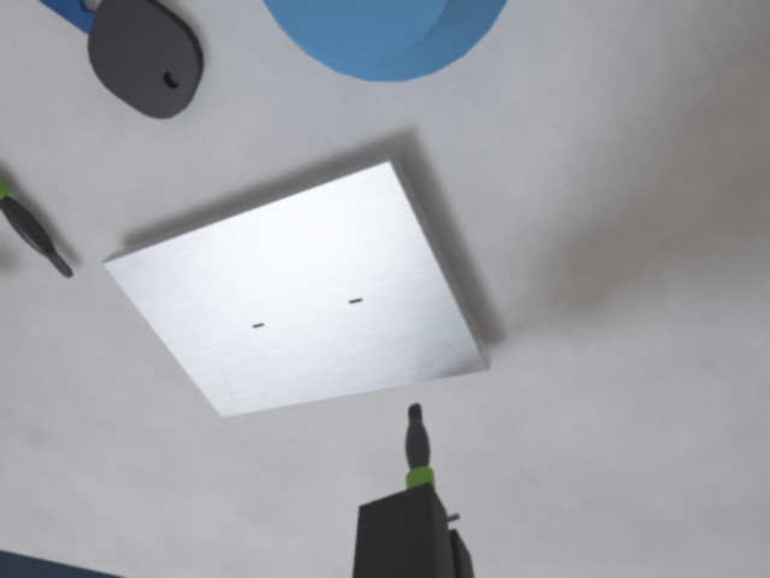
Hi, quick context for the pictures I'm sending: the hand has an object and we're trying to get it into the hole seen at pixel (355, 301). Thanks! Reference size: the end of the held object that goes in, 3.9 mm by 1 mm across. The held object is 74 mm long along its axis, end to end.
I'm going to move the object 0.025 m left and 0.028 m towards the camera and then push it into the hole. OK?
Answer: Not yet. Swing the object's tail end 10.4 deg left and 14.2 deg away from the camera, pivoting on its tip. Then make that move, and slide it straight in.
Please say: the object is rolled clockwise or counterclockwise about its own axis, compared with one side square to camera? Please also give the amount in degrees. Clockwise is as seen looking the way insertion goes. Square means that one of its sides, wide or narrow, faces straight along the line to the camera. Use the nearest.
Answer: counterclockwise, 19.8 deg
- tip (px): (414, 404)
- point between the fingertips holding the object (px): (416, 532)
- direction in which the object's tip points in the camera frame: [0.00, -0.43, 0.90]
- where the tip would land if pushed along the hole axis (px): (414, 403)
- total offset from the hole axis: 0.038 m
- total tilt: 17.5 deg
